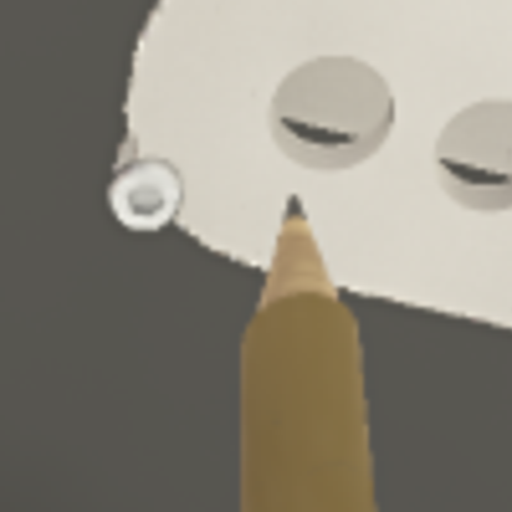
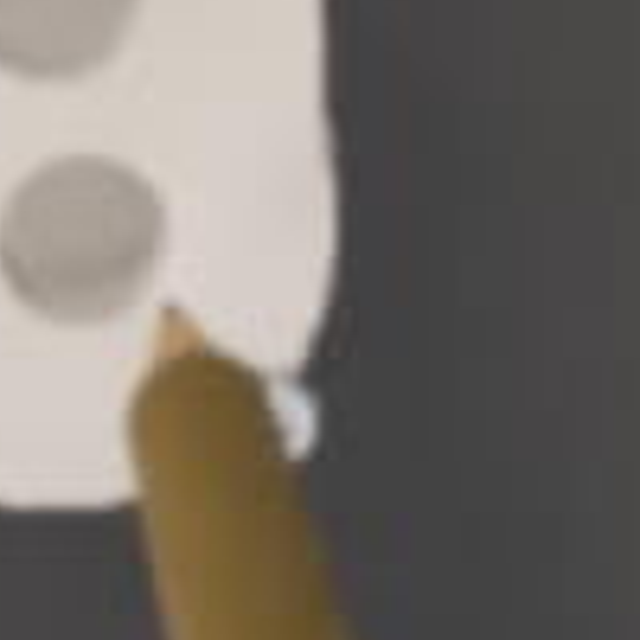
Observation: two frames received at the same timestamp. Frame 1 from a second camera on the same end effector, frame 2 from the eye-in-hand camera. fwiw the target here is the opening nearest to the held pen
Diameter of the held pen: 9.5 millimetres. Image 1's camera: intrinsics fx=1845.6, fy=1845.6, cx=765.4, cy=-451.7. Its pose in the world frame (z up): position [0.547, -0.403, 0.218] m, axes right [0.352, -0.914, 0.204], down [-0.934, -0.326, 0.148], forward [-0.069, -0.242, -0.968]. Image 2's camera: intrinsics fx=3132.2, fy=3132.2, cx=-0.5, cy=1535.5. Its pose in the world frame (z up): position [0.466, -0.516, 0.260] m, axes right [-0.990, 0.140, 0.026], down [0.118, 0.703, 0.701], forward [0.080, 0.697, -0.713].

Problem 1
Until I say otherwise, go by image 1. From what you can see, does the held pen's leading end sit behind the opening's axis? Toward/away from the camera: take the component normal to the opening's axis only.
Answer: Yes
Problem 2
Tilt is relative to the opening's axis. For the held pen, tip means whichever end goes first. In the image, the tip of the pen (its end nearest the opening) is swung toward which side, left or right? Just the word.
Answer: left
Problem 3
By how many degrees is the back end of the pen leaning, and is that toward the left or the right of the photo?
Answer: 4°, toward the right.
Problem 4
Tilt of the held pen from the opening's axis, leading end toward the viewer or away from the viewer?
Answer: Toward
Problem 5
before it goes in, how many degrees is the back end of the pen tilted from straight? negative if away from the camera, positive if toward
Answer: -3°
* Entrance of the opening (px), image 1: (332, 113)
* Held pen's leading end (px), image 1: (293, 199)
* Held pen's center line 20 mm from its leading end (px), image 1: (299, 326)
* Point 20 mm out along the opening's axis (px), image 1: (326, 214)
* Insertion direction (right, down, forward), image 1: [-0.20, -0.15, 0.97]
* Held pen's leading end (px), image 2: (168, 306)
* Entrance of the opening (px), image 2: (83, 242)
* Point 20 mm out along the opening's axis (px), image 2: (97, 366)
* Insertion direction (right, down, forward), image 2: [-0.03, -0.70, 0.71]
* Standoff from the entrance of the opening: 8.4 mm
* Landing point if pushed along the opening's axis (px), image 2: (160, 256)
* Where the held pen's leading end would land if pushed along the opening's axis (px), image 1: (297, 157)
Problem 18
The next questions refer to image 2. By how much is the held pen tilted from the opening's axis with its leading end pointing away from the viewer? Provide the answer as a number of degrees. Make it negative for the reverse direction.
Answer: 5
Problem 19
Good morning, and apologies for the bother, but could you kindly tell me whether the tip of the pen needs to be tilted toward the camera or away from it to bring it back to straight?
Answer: Toward
